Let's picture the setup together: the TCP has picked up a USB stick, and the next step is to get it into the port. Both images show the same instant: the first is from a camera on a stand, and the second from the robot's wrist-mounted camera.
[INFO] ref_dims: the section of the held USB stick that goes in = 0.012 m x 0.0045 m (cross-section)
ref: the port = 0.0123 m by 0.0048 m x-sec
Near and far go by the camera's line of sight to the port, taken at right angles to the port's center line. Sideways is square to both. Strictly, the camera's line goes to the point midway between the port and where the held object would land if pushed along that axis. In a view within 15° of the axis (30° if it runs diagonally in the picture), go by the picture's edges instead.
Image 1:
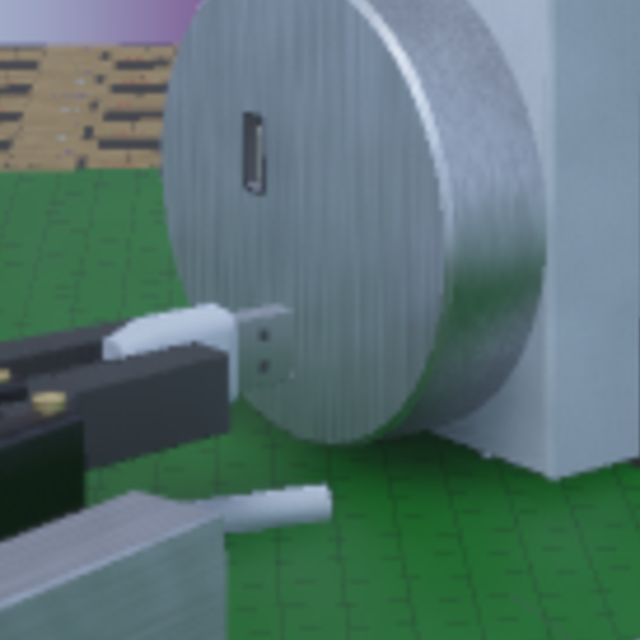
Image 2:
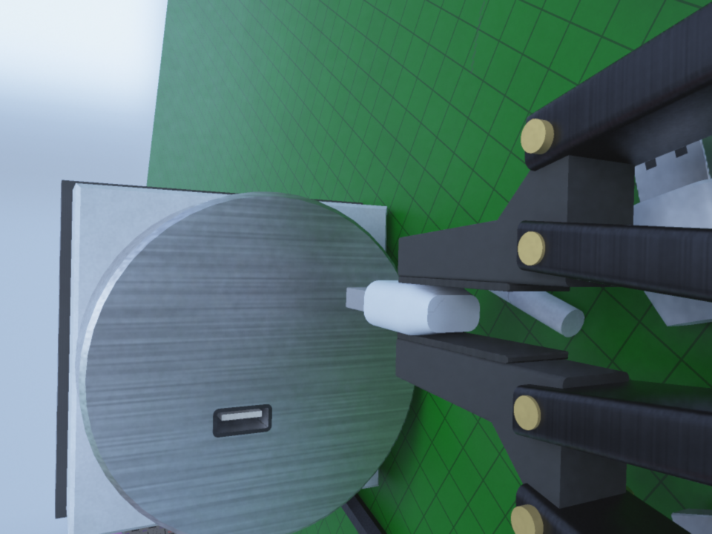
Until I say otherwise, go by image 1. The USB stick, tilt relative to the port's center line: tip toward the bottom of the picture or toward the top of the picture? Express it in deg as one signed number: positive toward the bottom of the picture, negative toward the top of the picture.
0
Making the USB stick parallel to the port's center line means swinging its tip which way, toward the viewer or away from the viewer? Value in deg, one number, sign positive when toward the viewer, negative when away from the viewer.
-1
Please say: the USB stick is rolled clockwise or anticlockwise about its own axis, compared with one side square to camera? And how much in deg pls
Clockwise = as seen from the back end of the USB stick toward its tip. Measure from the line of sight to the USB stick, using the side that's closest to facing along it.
Can't tell exactly from this view: somewhere between 42° clockwise and 14° clockwise. A closer look or another angle would help.
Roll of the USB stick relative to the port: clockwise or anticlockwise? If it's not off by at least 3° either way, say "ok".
ok
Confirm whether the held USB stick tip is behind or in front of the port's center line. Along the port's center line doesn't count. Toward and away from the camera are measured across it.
in front
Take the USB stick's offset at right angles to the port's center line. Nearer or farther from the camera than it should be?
nearer
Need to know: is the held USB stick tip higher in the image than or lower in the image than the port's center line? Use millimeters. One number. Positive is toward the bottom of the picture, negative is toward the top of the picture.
31.9
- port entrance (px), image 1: x=253, y=153
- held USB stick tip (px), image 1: x=285, y=341
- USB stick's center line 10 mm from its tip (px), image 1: x=233, y=352
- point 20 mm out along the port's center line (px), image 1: x=153, y=169
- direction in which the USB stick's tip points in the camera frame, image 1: [0.73, -0.14, 0.66]
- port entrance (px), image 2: x=243, y=420
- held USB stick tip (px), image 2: x=369, y=297
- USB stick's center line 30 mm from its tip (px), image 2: x=447, y=312
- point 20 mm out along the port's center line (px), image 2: x=272, y=446
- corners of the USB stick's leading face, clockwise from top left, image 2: x=346, y=287, x=392, y=287, x=391, y=306, x=345, y=307
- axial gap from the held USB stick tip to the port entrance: 15.0 mm
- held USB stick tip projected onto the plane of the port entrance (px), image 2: x=340, y=292
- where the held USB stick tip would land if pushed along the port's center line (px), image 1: x=359, y=325
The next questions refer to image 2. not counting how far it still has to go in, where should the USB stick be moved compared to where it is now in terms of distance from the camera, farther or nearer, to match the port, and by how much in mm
nearer, 9.9 mm
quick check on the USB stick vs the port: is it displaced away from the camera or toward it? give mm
away from the camera, 9.9 mm
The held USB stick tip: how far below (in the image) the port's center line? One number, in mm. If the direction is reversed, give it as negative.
-37.2
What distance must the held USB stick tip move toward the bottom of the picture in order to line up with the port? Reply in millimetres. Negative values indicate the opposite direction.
37.2
